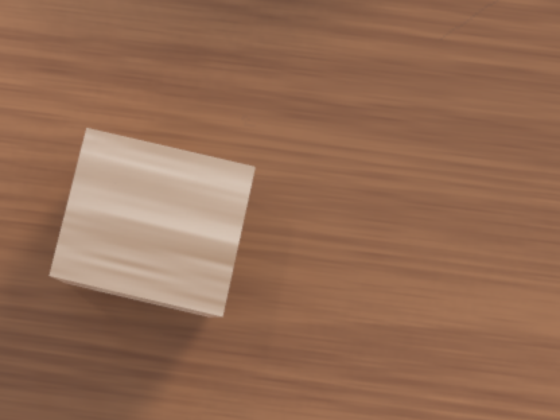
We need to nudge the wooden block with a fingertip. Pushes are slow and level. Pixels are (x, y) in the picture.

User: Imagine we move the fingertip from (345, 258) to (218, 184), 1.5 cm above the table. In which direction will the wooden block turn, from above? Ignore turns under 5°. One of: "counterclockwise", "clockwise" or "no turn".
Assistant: counterclockwise

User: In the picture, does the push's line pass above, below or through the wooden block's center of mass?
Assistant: Above it

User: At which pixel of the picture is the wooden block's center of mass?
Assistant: (152, 229)
